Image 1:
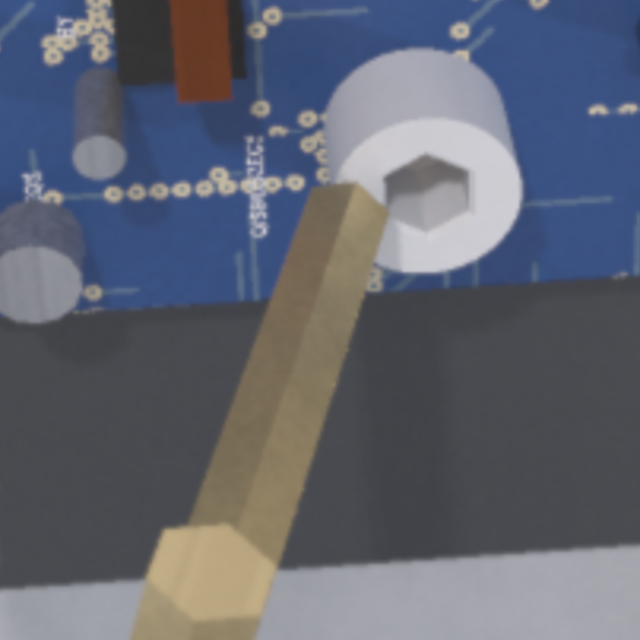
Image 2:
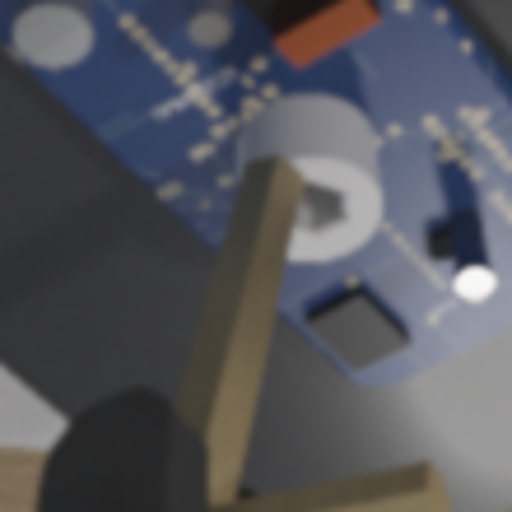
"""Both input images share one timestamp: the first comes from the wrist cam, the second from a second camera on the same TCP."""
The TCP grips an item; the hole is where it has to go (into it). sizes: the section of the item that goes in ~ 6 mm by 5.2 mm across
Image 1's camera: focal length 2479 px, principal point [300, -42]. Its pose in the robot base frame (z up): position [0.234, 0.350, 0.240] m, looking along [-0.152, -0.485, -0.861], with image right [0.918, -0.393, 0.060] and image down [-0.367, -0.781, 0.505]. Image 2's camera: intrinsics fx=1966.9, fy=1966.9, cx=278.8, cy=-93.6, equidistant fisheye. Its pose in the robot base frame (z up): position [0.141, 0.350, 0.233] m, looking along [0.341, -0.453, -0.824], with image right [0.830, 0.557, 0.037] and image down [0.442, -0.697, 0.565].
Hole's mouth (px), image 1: [427, 197]
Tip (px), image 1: [346, 213]
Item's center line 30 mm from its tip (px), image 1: [236, 537]
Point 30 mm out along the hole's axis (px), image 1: [484, 522]
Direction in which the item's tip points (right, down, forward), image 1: [0.22, -0.50, 0.84]
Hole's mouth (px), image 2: [310, 210]
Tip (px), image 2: [272, 182]
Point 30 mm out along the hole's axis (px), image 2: [330, 484]
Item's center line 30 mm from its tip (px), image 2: [221, 387]
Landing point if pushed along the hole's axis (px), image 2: [272, 176]
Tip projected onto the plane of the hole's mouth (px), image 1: [345, 206]

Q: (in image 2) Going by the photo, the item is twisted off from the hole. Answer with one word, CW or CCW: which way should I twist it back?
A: CCW

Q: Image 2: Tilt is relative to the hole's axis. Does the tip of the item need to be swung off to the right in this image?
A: No.

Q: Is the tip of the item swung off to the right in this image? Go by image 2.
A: Yes.

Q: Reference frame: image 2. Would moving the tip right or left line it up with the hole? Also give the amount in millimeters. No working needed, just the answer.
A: Right, 3.1 mm

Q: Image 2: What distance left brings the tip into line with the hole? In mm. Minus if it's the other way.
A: -3.1

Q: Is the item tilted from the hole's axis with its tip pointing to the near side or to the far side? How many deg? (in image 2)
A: Far side, 14 degrees

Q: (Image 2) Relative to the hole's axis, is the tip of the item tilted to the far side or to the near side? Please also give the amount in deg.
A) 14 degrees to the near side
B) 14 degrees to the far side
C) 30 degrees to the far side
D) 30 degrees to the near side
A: B

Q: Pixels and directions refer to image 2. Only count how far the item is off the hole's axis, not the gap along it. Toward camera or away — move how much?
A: 4.3 mm away from the camera.

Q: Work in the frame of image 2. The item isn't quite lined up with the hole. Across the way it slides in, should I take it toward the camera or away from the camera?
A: away

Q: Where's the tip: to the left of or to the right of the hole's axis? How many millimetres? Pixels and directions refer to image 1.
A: Left, 5.3 mm

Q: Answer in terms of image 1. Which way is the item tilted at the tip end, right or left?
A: Right

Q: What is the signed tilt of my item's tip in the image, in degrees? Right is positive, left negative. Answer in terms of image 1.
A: 16°
